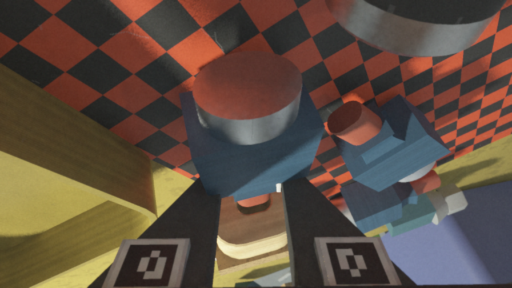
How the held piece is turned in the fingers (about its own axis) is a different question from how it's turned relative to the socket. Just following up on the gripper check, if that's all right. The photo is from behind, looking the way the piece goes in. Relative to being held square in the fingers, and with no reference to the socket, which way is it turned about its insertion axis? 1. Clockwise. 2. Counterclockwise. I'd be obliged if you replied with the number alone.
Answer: 2
